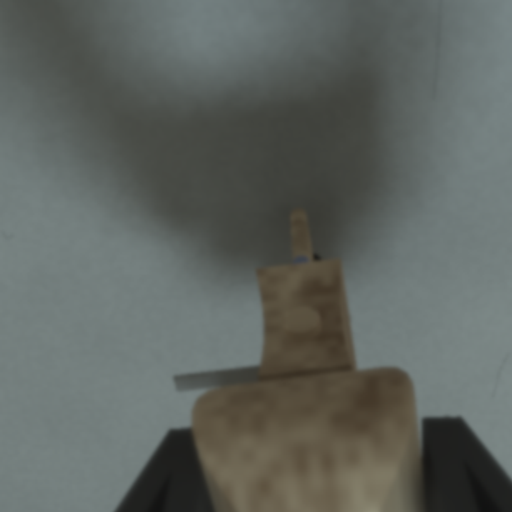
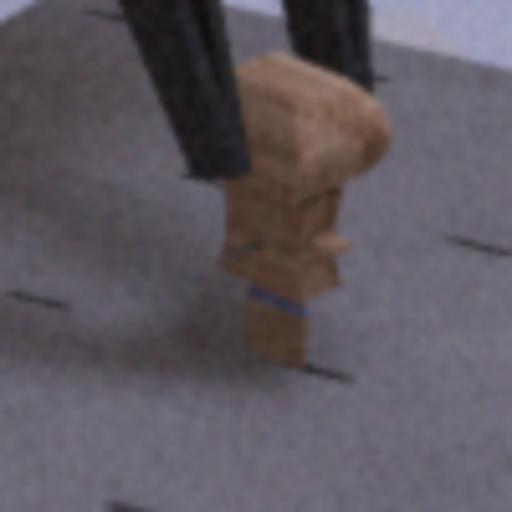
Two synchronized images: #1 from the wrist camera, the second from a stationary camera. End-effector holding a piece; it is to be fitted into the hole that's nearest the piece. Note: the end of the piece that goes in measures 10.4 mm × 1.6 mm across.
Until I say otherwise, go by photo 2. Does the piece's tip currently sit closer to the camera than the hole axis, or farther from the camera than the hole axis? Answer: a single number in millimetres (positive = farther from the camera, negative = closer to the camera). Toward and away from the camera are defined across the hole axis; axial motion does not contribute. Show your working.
Photo 2: tip at [276, 356], hole at [320, 371]
Photo 1: tip at [303, 245], hole at [326, 291]
Let g be the gap along the axis, d the offset away from photo 2's camera, and s the offset to the right in photo 2
s ≈ -6.1 mm
In photo 2 it looks 1.9 mm out along the axis: 0.9 g + 0.44 d = 1.9
In photo 1 it looks -4.9 mm out along the axis: 0.65 g - 0.56 d + 0.52 s = -4.9
Solving: g = 0.4 mm, d = 3.5 mm
So: +3.5

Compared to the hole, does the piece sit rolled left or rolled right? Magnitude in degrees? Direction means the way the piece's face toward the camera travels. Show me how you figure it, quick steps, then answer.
Across its tip, its midline runs from [251, 345] to [301, 367]
Matched to the hole, that would run from [245, 348] to [306, 364]
So it's rolled about 15° left
So: 15° left

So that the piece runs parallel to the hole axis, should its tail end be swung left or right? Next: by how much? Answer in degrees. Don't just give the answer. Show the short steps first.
Tip at [276, 356]
30 mm back along its center line: [282, 158]
If it were straight, that would be at [279, 158]
The difference has a component of 3.6 px right
At about 7.4 px/mm, that's 3.6 / 7.4 = 0.5 mm
Its tail end leans asin(0.5 / 30) = 1° that way, so its tip points left
So: 1° left

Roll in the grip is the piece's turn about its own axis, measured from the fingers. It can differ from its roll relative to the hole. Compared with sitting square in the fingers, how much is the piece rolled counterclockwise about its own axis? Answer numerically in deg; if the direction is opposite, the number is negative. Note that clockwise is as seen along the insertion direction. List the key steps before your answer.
Across its tip, its midline runs from [251, 345] to [301, 367]
Square in the fingers, that would run from [253, 344] to [299, 368]
So it's rolled about 5° counterclockwise
So: +5
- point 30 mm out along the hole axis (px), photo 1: [337, 501]
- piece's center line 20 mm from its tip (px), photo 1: [312, 379]
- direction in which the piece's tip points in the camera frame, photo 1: [-0.05, -0.71, 0.71]
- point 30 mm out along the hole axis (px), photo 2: [324, 172]
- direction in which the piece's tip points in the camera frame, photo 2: [-0.08, 0.90, 0.43]
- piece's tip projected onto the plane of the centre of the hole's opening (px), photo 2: [276, 359]
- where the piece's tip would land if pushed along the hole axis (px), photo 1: [303, 243]
